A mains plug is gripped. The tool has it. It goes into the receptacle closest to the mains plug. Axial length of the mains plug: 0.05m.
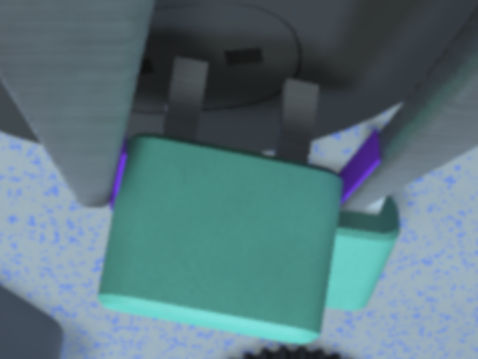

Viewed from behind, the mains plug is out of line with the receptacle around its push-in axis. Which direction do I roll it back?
Counterclockwise
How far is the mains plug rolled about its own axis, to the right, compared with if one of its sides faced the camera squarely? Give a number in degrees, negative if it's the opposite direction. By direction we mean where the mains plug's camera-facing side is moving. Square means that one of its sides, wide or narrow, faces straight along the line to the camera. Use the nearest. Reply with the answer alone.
+7
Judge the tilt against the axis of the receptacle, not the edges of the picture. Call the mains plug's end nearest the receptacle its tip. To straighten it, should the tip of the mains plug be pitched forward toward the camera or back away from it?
The tip should be pitched back away from the camera.
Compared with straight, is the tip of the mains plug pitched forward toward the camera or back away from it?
The tip is pitched forward toward the camera.
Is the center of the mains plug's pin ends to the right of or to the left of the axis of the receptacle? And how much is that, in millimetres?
right, 11.3 mm
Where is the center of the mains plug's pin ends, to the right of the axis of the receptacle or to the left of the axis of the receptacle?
right
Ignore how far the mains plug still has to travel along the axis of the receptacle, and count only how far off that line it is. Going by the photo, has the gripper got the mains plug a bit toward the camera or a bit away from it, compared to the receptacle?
A bit toward the camera, 1.8 mm.
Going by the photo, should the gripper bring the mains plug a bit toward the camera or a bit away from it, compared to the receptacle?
A bit away from the camera, 1.8 mm.
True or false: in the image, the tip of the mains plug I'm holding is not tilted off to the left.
True
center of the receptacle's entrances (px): (188, 62)
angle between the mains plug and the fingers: 98°
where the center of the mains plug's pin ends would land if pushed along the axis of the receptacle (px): (245, 54)
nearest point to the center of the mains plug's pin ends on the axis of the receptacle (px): (189, 78)
